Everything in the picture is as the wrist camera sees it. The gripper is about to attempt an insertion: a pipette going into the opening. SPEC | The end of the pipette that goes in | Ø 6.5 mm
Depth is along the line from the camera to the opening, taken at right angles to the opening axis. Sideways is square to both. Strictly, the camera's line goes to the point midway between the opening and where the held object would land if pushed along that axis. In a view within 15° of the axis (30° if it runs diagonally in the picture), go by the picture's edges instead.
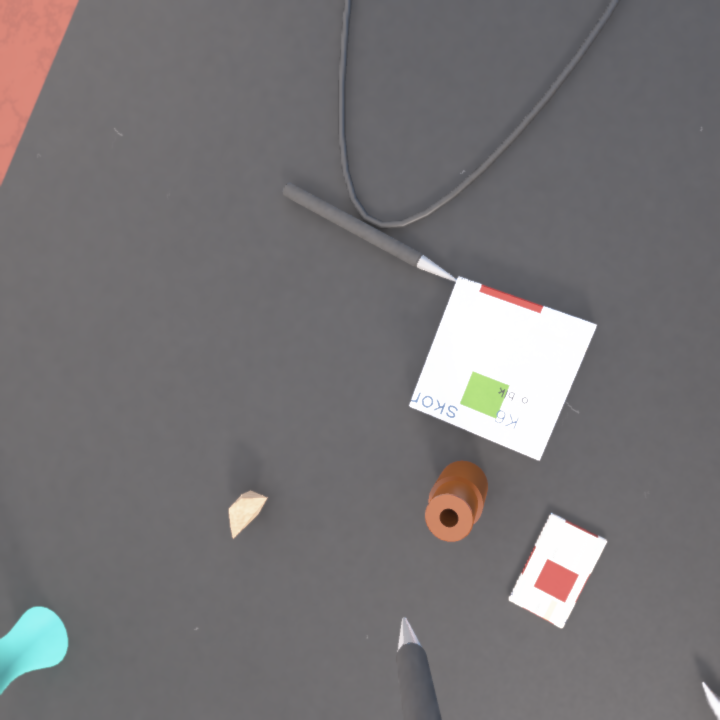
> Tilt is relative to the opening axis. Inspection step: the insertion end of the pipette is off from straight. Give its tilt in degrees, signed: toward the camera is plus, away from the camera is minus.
-10°
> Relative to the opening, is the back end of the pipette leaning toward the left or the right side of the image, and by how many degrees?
Toward the right side, 14 degrees
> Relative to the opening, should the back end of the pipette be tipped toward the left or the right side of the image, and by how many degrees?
Toward the left side, 14 degrees
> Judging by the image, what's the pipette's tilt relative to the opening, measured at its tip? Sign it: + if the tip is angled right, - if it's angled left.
-14°
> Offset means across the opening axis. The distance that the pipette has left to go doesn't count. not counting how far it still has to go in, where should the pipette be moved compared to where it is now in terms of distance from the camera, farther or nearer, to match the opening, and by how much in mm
nearer, 3.5 mm
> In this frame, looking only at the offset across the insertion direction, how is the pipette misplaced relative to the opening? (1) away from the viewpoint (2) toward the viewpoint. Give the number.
1
